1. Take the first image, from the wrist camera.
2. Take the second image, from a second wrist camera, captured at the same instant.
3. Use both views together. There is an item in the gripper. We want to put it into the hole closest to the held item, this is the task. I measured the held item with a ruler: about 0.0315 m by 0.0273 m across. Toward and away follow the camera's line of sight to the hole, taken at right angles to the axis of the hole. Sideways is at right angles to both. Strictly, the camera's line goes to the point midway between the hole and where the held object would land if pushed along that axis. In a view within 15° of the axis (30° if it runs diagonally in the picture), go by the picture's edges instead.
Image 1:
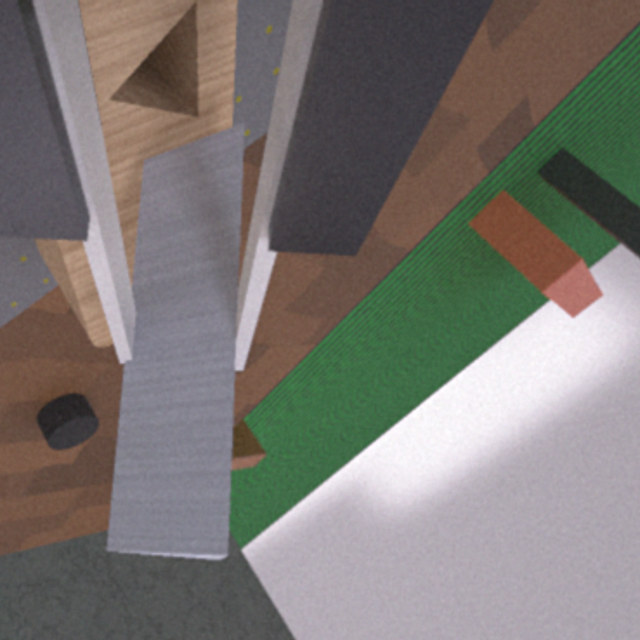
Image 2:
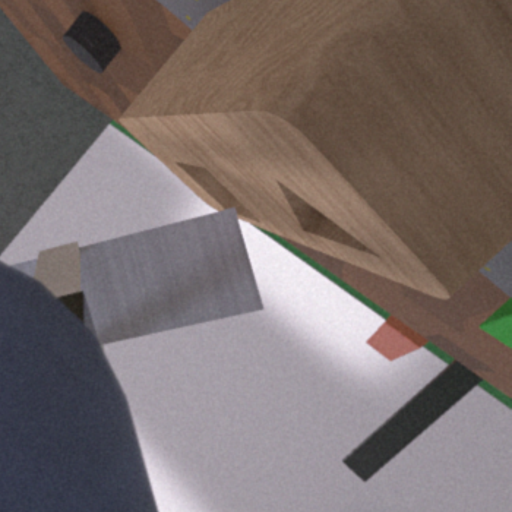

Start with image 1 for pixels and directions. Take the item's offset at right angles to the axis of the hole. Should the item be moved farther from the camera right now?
No
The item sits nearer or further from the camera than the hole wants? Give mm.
Further, 13.4 mm.
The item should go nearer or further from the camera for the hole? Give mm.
Nearer, 13.4 mm.
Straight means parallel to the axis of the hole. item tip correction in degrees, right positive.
-33
